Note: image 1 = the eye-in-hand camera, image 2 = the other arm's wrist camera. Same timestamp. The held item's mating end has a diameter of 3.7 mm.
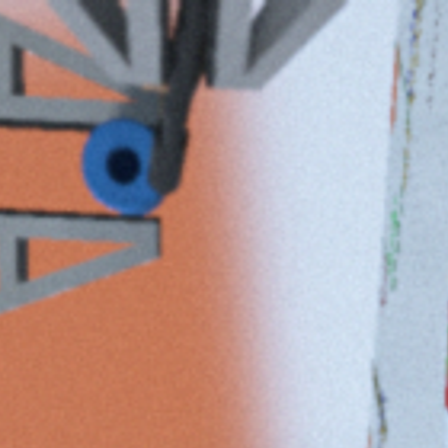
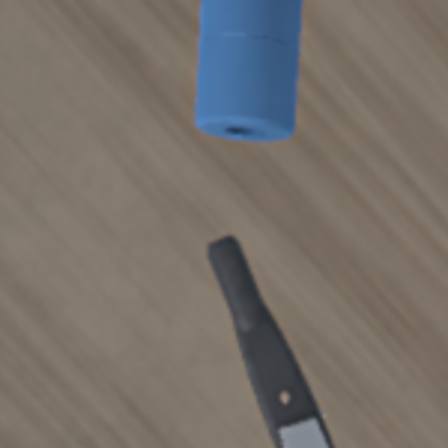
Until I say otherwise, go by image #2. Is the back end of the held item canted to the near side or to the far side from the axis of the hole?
Far side

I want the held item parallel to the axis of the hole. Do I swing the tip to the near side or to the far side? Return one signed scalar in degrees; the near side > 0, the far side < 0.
-6

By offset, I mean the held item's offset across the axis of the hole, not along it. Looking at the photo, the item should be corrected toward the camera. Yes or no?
Yes

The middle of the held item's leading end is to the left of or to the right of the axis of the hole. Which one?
Left

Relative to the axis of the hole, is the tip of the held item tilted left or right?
Left

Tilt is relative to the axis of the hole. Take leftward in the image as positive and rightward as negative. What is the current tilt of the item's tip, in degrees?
26°
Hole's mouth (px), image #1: (123, 164)
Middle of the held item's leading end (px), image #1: (163, 183)
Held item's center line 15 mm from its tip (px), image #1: (176, 103)
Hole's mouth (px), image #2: (244, 131)
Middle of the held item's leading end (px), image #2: (219, 239)
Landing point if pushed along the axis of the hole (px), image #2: (224, 139)
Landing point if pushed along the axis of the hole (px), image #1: (164, 186)

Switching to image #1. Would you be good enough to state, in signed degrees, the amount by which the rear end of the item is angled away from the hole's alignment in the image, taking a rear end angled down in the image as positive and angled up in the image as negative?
-26°

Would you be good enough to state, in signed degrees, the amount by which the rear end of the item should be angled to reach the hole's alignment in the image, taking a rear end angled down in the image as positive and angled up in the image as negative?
+26°
